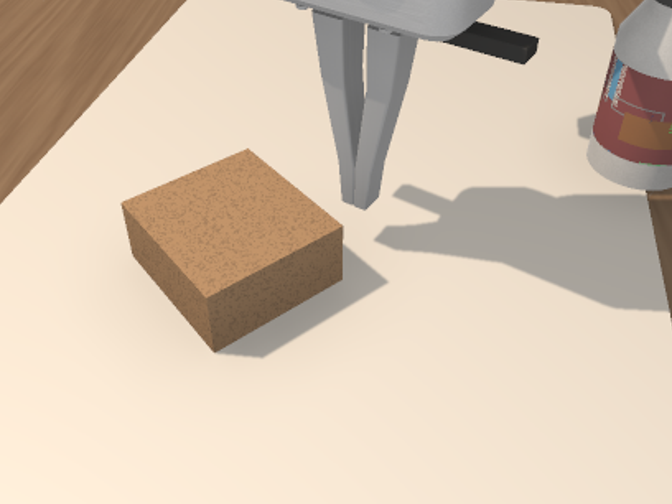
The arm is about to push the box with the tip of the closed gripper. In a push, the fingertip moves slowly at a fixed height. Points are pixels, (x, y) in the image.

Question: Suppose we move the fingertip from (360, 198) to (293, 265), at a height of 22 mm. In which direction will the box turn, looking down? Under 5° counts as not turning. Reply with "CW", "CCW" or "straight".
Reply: CW
